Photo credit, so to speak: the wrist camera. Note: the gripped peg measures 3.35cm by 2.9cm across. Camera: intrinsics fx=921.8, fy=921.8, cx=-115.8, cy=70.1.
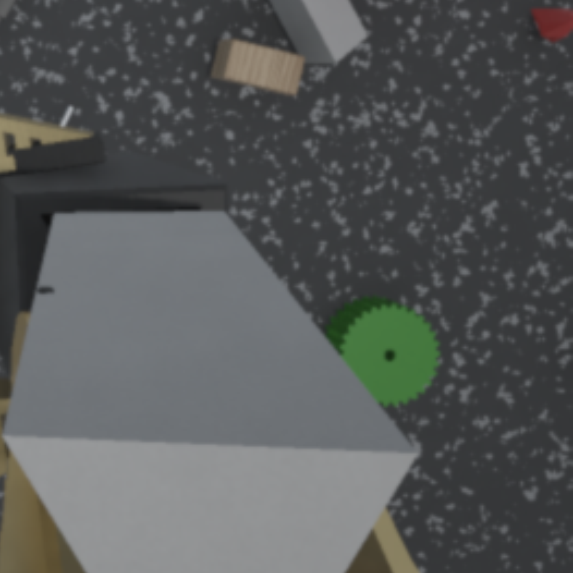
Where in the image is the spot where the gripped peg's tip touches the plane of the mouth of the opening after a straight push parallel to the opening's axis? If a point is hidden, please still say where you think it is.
[135, 255]
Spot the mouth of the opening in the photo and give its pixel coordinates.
[122, 257]
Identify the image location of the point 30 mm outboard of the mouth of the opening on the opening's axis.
[166, 292]
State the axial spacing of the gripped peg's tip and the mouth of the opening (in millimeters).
3.7 mm
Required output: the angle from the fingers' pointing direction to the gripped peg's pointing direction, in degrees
34 deg
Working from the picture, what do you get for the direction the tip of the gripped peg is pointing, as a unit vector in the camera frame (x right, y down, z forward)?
[0.22, -0.02, 0.98]
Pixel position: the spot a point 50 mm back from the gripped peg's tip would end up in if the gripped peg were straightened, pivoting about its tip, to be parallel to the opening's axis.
[231, 328]
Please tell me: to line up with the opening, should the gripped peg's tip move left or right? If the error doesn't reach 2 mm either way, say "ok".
left
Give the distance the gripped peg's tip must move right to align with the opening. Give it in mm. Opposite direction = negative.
-2.5
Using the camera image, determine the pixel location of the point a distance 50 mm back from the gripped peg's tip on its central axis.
[156, 333]
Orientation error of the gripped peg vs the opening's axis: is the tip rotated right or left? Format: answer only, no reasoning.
right
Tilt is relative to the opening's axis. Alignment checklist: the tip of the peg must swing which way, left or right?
left
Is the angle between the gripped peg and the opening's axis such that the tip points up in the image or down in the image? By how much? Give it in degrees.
up, 1 deg
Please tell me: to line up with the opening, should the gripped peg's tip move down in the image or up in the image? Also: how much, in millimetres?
down, 0.3 mm
